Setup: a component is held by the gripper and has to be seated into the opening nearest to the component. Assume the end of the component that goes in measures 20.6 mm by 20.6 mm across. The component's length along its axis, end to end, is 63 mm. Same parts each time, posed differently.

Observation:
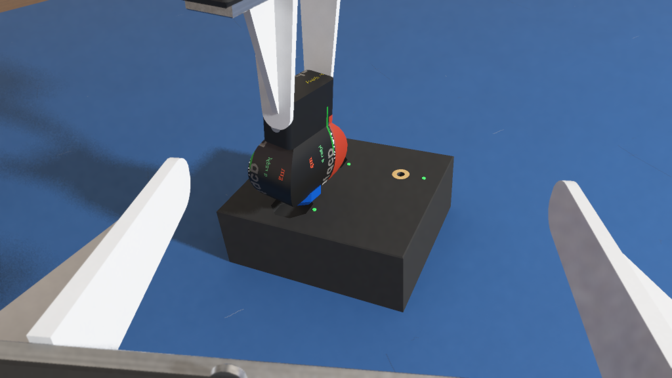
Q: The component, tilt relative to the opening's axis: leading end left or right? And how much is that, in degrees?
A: left, 6°

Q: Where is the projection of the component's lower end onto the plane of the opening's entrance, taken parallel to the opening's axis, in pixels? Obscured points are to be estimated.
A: (301,206)

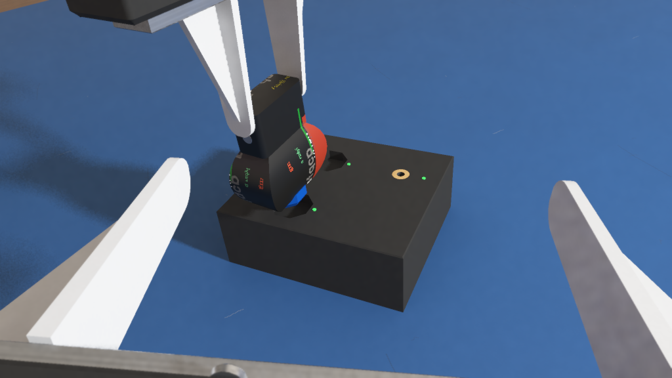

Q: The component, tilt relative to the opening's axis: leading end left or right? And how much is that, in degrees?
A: right, 2°

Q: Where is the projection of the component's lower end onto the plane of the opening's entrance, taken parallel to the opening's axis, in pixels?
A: (288,205)

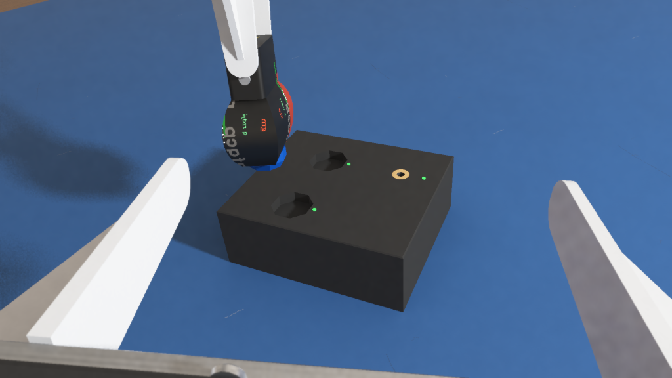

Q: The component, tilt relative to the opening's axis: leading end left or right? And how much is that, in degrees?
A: left, 2°

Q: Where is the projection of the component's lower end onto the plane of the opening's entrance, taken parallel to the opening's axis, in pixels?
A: (273,199)

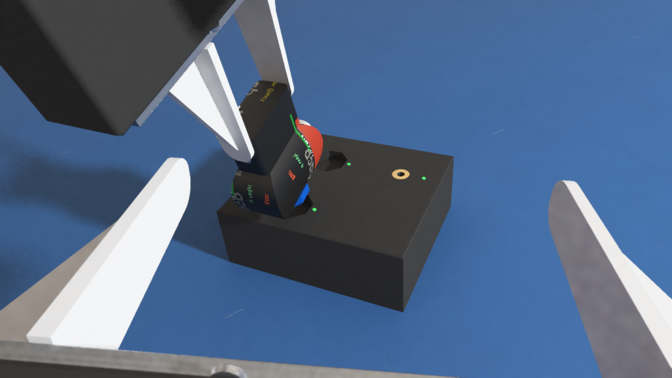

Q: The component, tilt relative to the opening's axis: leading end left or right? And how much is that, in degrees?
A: right, 8°

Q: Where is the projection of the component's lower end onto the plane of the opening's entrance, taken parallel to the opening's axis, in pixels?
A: (292,207)

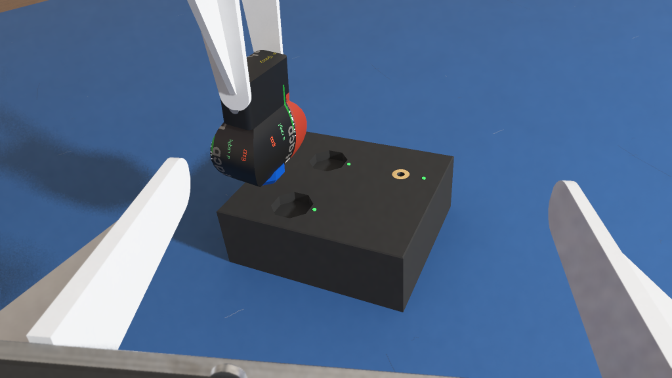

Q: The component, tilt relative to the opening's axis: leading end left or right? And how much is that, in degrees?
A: left, 4°

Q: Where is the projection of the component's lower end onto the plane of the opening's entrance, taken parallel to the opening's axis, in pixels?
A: (268,198)

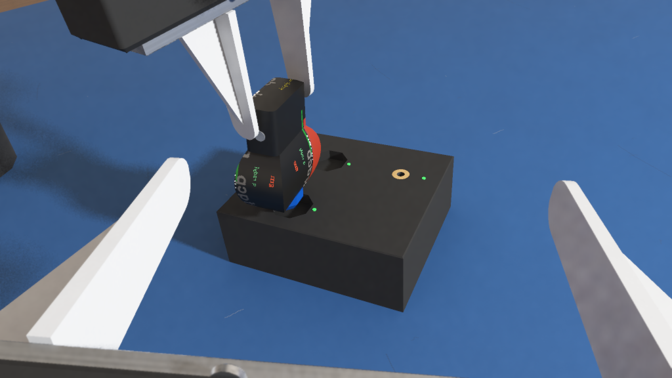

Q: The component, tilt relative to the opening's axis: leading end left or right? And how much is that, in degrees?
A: left, 4°

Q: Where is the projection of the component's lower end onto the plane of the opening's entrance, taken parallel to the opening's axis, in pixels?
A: (283,205)

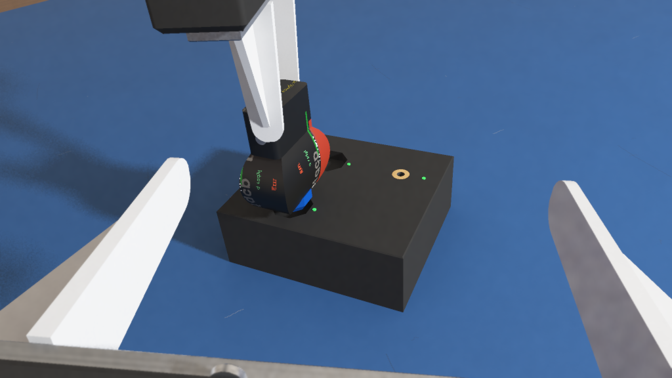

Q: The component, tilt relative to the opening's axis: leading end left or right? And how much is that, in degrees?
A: 0°

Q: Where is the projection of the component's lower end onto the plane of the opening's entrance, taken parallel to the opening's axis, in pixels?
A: (292,204)

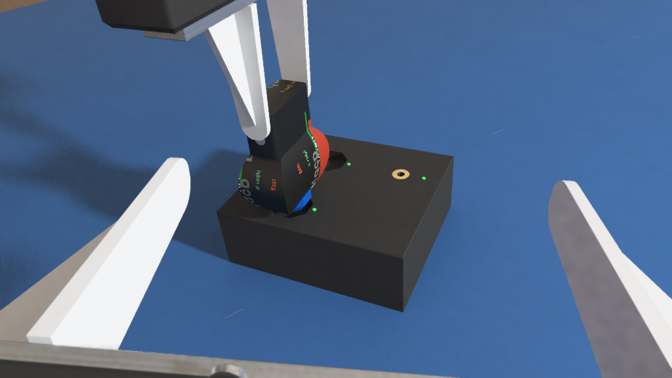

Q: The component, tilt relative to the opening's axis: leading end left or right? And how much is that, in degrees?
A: 0°

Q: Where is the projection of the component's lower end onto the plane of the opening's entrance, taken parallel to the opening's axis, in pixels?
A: (292,204)
